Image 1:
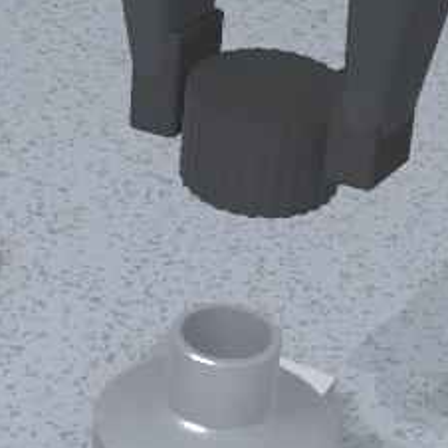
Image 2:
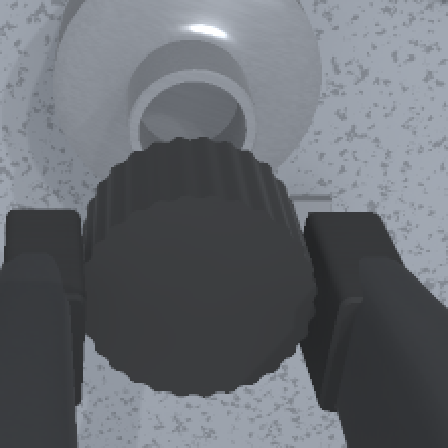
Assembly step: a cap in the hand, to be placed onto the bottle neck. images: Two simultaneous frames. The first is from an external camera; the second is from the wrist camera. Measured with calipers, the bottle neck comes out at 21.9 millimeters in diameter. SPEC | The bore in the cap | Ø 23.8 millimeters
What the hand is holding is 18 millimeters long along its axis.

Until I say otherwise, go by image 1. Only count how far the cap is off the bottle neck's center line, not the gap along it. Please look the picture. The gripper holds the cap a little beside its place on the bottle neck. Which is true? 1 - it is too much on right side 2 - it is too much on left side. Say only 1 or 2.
1

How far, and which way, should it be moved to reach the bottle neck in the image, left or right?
2.6 mm left
